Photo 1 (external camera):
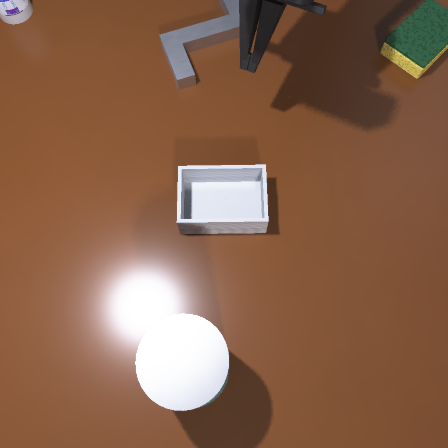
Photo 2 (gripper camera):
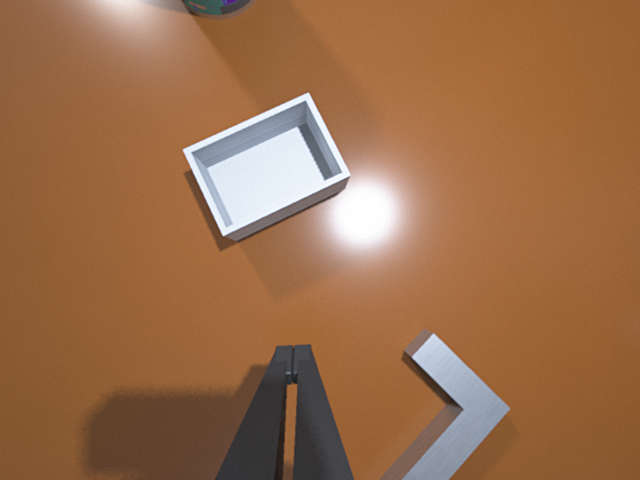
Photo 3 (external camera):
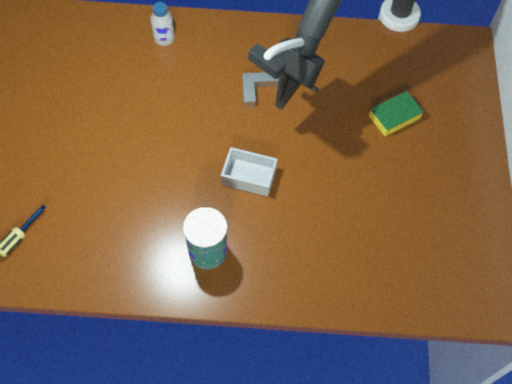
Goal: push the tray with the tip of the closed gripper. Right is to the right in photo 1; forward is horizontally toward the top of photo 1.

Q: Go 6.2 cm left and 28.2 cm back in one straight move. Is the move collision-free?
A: No
